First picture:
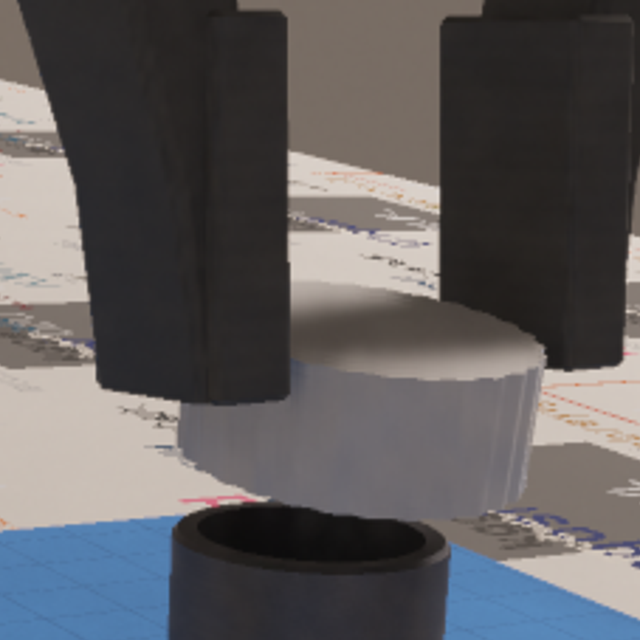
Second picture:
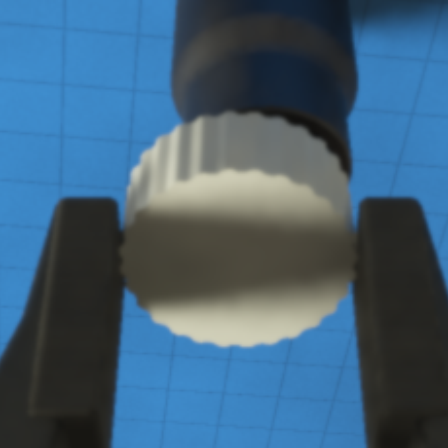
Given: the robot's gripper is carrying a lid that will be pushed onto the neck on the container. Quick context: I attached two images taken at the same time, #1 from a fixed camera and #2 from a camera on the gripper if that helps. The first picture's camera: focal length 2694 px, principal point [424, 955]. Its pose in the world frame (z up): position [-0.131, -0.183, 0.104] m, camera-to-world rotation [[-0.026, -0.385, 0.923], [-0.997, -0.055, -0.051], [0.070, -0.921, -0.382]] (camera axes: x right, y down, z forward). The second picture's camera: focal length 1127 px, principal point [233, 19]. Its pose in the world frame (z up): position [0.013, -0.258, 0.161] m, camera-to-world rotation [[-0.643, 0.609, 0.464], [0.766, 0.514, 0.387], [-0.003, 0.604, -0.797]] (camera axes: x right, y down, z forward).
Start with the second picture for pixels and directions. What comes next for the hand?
Swing the lid's rear end 6 degrees to the far side, pivoting on its leading end. Shift the lid 3.9 mm right. Then slide it straight on.
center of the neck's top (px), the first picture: [311, 532]
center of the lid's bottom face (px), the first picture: [351, 462]
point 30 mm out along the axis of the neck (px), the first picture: [331, 171]
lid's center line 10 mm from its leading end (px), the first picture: [366, 347]
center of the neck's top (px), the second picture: [266, 172]
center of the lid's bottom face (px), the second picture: [238, 202]
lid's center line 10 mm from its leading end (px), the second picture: [238, 254]
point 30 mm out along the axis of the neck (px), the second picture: [271, 353]
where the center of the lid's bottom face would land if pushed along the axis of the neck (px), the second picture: [238, 172]
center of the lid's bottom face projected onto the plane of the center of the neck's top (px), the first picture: [347, 528]
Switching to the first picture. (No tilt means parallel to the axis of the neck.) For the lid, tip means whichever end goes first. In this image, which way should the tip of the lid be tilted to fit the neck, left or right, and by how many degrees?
Right, 4 degrees
